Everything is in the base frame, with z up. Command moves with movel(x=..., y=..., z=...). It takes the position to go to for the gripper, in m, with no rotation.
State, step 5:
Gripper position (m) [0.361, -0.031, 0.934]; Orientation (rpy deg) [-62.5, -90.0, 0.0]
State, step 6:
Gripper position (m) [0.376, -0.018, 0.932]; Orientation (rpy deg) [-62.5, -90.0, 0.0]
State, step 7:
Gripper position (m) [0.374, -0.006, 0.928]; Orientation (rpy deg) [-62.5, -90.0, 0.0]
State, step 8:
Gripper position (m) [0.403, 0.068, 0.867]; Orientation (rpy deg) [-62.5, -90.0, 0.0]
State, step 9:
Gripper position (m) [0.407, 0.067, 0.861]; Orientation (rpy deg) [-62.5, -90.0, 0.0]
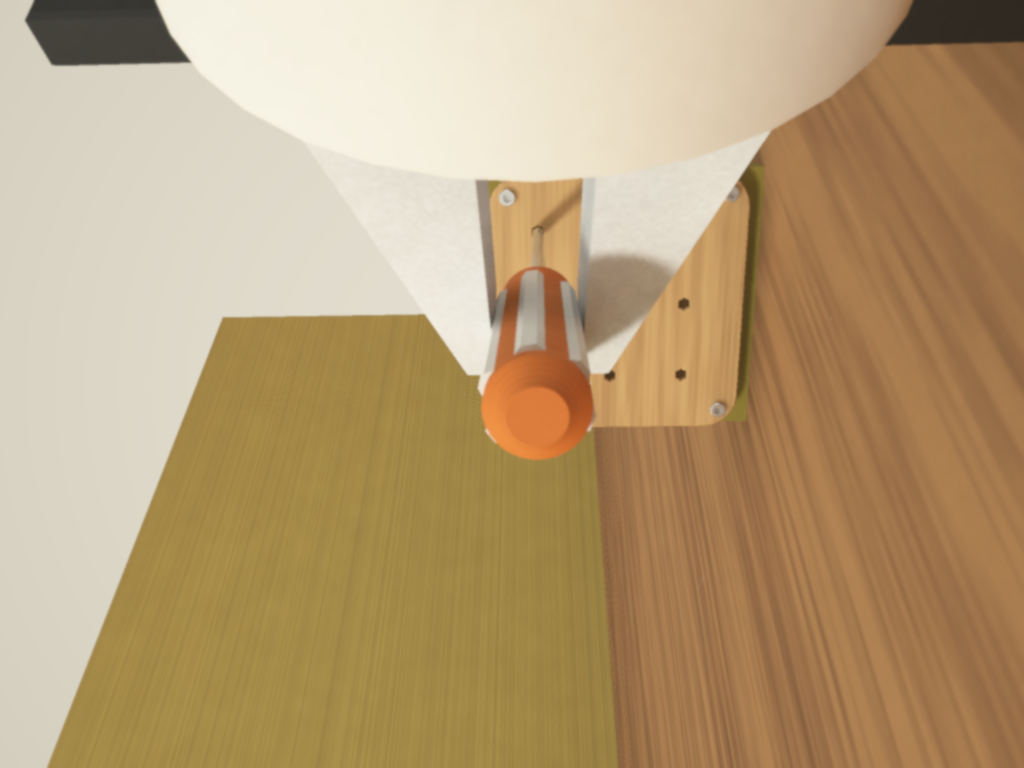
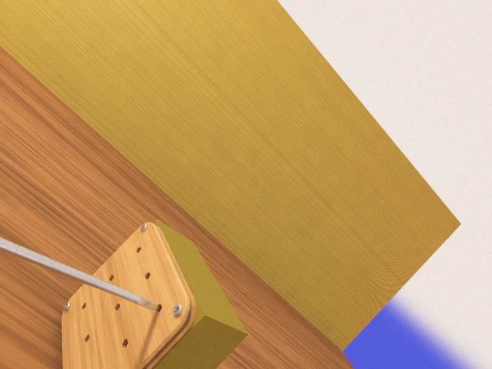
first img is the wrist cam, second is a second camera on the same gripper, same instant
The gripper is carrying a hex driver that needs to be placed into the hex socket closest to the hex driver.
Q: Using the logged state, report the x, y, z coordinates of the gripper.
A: [0.407, 0.067, 0.861]
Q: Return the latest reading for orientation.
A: [-62.5, -90.0, 0.0]
